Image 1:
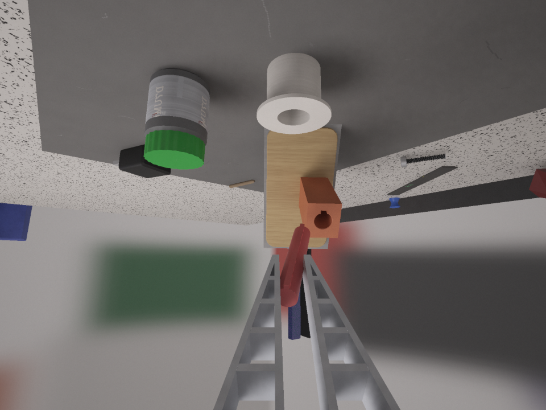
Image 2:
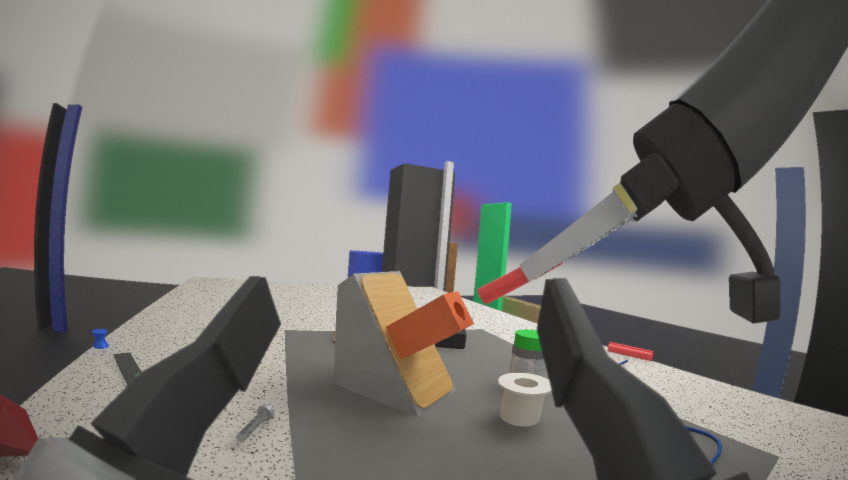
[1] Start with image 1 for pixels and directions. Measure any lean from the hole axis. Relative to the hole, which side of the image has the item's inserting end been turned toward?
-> Right

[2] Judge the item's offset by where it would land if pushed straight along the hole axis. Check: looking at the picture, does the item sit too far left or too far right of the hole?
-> Too far left

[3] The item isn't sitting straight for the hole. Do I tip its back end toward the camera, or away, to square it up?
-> Away

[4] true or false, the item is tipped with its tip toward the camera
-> false
